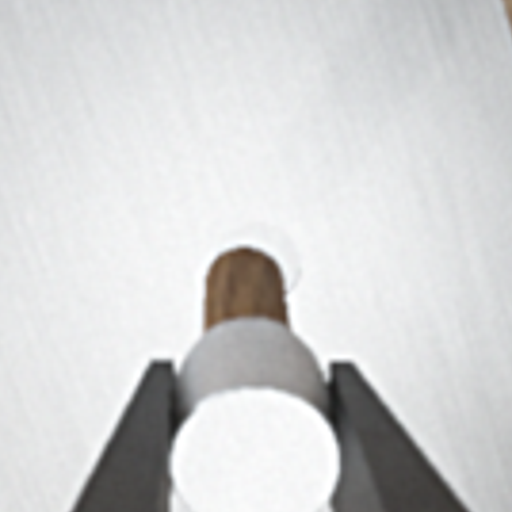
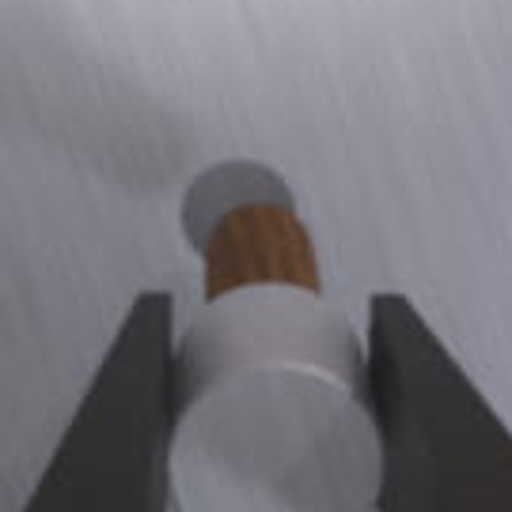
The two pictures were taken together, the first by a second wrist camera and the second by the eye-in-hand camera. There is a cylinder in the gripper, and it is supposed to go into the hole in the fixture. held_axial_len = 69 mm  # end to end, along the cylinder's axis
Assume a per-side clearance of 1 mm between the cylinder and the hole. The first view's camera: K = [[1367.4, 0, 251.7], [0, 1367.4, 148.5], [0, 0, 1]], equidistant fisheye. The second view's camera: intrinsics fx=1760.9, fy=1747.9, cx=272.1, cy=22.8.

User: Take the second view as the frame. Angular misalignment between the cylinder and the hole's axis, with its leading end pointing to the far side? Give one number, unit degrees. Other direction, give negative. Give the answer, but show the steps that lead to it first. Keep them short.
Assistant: Leading end at (259, 254)
50 mm back along its center line: (270, 394)
If it were straight, that would be at (269, 402)
The difference has a component of 7.7 px to the near side
At about 8.82 px/mm, that's 7.7 / 8.82 = 0.9 mm
Its back end leans asin(0.9 / 50) = 1° that way, so its leading end points to the far side
Final answer: 1
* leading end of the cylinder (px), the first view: (244, 284)
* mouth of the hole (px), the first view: (257, 264)
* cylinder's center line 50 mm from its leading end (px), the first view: (251, 403)
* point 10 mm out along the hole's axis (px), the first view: (258, 281)
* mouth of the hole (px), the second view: (238, 215)
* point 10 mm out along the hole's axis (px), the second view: (239, 236)
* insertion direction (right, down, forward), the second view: [-0.03, -0.19, 0.98]
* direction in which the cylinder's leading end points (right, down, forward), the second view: [-0.03, -0.17, 0.99]
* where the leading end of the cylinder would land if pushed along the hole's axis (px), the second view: (257, 221)
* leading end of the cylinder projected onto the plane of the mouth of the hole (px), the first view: (242, 259)

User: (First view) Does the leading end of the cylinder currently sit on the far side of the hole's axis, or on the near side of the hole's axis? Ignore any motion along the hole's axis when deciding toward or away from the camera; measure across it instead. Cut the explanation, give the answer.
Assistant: near side

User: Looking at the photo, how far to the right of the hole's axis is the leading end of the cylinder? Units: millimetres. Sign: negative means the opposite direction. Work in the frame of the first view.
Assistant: -2.6

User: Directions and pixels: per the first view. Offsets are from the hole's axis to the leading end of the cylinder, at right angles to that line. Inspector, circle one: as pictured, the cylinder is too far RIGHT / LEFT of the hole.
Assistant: Left
